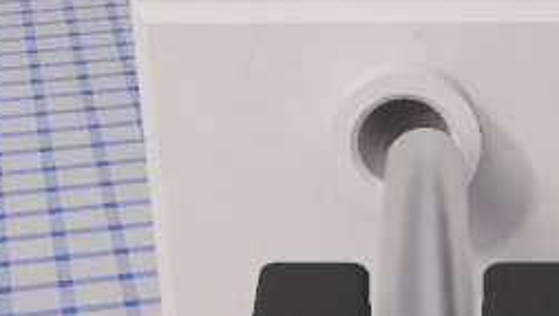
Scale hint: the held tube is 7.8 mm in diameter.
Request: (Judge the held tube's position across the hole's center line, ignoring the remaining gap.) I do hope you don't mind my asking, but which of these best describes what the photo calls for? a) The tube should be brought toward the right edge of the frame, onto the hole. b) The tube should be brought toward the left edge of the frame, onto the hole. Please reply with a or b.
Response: b
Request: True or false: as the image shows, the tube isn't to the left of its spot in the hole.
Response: True
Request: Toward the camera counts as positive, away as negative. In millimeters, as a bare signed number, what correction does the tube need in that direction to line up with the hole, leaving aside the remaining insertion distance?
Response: -3
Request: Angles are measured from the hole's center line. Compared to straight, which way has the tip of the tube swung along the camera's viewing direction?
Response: Away from the camera
